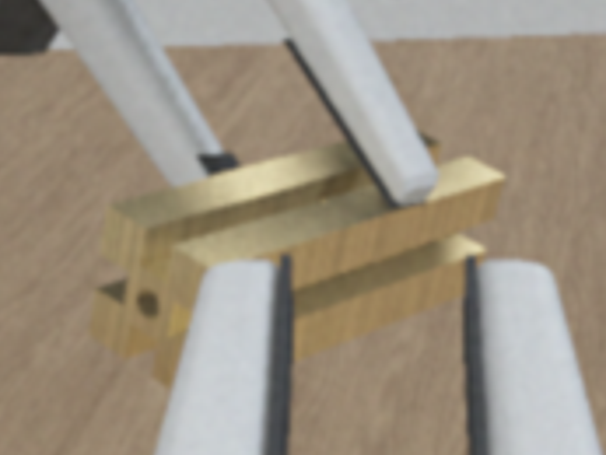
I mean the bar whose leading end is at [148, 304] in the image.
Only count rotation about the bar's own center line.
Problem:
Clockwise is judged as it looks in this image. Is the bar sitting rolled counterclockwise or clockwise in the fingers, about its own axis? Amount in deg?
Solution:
26° counterclockwise
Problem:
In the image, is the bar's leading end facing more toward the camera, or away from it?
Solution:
toward
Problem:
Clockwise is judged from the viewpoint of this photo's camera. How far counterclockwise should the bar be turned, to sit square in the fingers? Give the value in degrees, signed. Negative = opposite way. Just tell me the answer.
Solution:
-26
